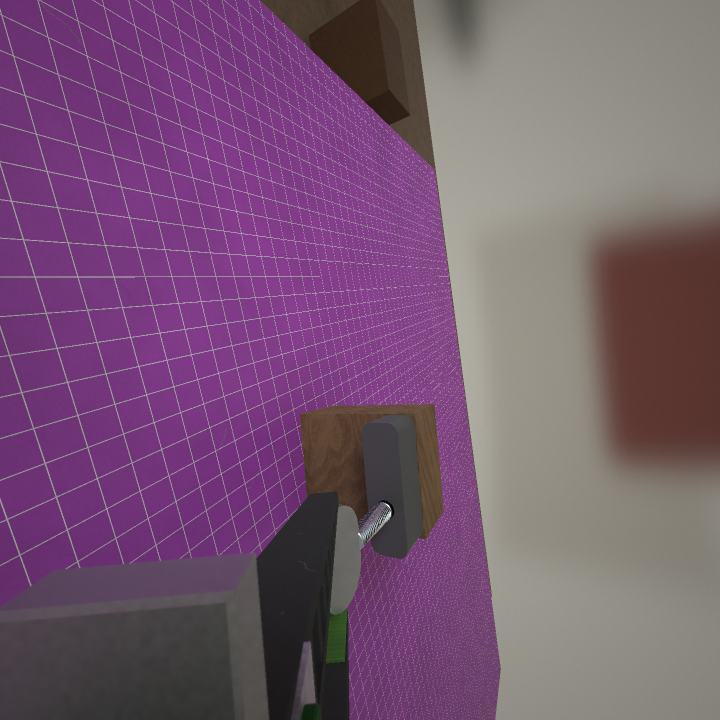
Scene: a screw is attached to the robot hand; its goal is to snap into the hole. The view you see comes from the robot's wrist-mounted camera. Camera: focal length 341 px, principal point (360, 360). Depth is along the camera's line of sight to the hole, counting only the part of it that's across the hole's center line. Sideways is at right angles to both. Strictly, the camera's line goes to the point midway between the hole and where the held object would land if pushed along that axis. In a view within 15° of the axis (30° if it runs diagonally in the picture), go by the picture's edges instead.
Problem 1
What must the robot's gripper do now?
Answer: It's lined up and straight, so slide it straight in.
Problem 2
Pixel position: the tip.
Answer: (383, 511)
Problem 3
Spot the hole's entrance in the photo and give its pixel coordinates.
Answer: (385, 509)
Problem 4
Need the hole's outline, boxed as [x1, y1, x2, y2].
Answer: [376, 500, 394, 519]
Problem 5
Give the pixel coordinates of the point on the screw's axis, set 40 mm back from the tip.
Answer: (344, 549)
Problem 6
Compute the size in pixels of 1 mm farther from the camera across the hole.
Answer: 1.6
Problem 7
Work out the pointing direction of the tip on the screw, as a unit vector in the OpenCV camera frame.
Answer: [0.49, -0.03, 0.87]
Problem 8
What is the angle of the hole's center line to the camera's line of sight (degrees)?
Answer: 35°
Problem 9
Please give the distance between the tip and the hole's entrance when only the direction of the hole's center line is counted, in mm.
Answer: 1.5 mm
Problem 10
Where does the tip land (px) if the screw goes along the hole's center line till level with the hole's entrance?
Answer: (385, 509)
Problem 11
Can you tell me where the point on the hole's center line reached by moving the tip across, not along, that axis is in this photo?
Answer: (384, 510)
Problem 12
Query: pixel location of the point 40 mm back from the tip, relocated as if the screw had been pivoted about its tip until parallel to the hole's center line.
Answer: (344, 549)
